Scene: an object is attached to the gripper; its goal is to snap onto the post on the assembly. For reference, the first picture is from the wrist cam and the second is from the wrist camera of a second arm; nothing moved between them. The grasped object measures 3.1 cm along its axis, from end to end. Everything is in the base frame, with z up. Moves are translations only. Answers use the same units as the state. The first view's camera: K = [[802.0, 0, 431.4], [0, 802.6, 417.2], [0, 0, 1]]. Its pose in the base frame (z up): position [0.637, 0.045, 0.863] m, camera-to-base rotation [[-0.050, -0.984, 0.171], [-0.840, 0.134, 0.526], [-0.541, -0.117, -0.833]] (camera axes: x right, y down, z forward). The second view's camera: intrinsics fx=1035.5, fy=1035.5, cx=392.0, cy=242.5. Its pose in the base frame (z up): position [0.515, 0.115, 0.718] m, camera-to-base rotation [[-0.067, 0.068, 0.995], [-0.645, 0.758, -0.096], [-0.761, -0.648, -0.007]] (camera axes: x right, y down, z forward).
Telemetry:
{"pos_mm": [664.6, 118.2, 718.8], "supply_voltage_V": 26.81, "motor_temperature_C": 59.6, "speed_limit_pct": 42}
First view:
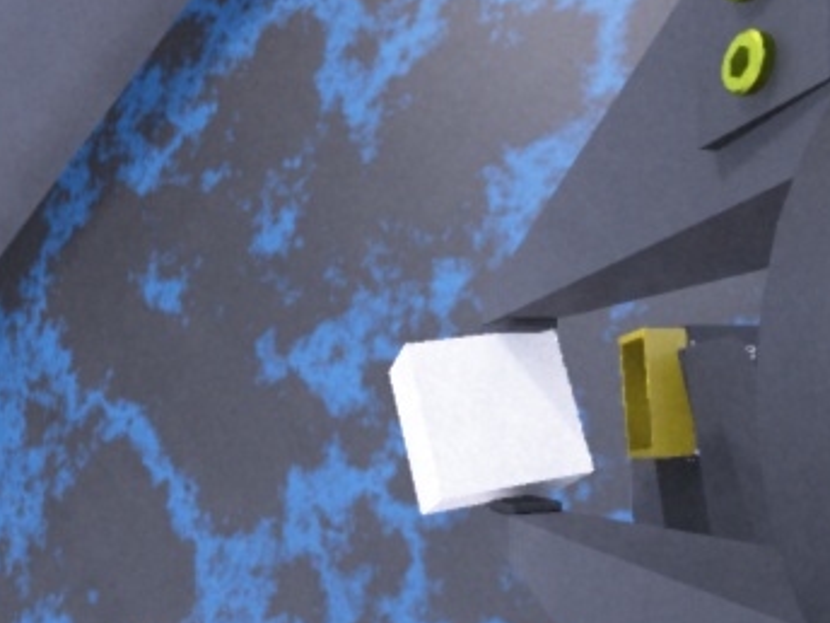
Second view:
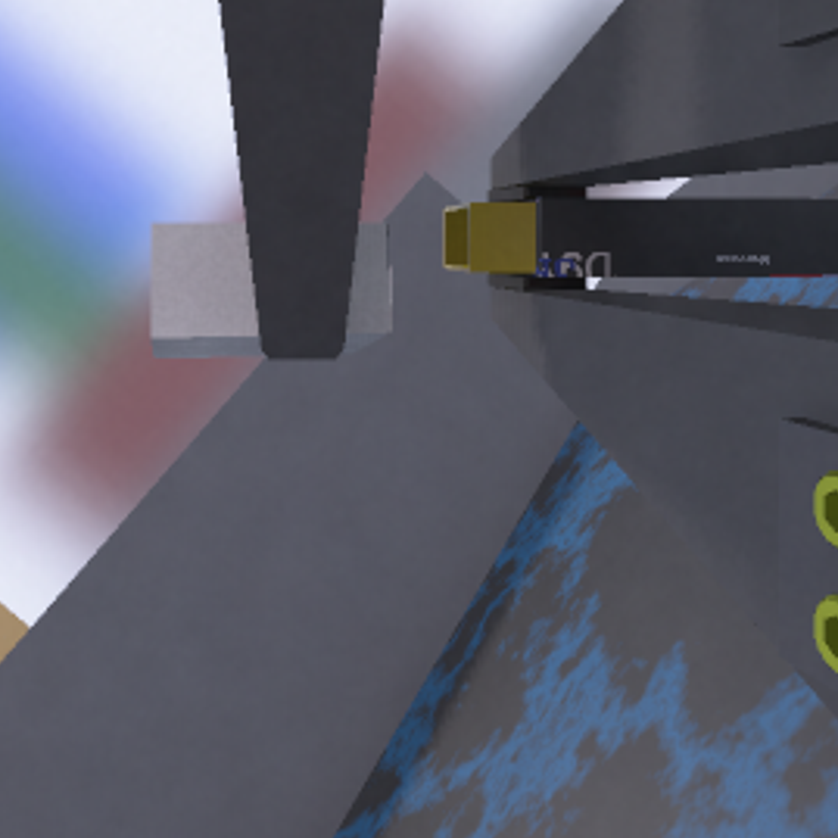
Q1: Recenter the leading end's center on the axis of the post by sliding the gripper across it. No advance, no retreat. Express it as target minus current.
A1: [1.0, -6.2, 5.4]
